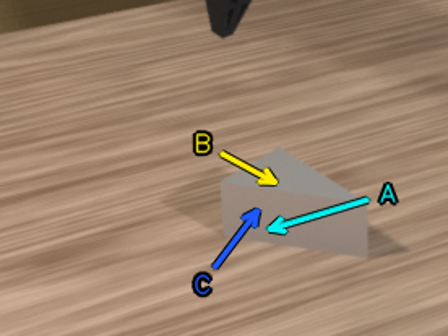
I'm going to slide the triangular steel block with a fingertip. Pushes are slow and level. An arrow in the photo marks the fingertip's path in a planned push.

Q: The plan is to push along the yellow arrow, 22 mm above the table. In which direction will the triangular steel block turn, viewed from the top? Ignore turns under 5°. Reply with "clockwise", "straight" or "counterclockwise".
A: straight

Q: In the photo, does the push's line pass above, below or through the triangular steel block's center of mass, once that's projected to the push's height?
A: Through it

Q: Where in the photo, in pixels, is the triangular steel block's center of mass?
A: [288, 203]

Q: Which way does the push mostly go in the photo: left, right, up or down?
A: right

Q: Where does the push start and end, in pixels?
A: From [222, 154] to [274, 182]
